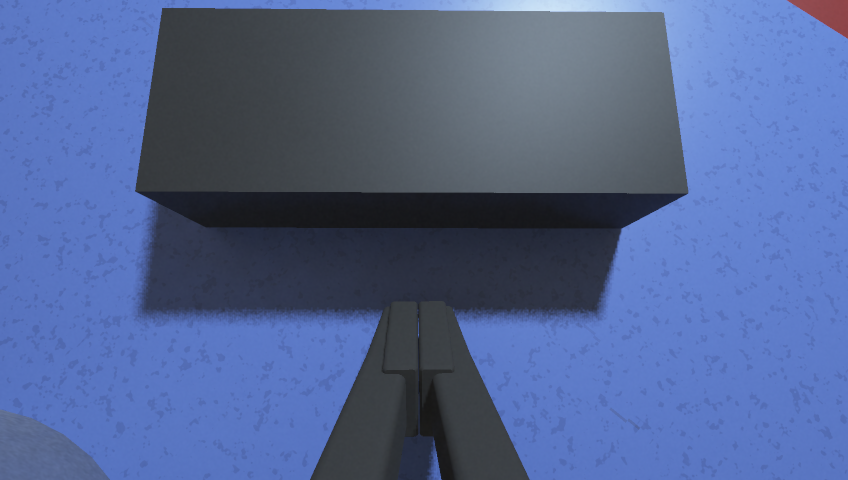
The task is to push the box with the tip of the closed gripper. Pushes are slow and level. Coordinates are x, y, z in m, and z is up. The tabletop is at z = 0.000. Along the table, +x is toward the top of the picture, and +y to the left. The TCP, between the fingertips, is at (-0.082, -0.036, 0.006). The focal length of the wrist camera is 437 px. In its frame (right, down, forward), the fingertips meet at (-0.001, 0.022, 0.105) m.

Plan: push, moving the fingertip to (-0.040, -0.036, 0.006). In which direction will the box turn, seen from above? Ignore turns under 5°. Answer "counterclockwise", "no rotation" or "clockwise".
no rotation

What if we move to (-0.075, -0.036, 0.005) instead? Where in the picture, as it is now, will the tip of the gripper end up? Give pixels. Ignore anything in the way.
(418, 299)

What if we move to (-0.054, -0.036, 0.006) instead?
(417, 219)

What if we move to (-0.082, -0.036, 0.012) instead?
(418, 329)
